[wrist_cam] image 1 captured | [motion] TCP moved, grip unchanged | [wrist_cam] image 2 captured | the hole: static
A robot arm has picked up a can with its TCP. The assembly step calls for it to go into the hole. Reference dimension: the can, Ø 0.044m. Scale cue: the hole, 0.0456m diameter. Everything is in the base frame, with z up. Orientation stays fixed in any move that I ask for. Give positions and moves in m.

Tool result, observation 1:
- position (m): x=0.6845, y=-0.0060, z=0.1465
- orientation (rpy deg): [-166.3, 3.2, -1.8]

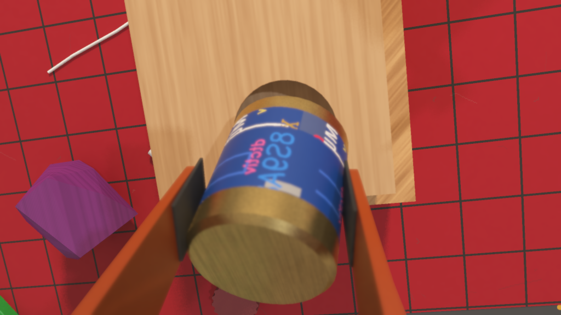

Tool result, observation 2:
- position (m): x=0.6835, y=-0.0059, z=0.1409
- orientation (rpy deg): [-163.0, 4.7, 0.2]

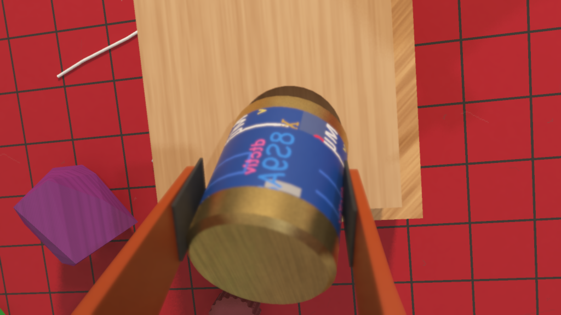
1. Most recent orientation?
[-163.0, 4.7, 0.2]

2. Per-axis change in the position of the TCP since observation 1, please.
x=-0.0010, y=0.0001, z=-0.0056

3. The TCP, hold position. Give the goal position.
x=0.6835, y=-0.0059, z=0.1409
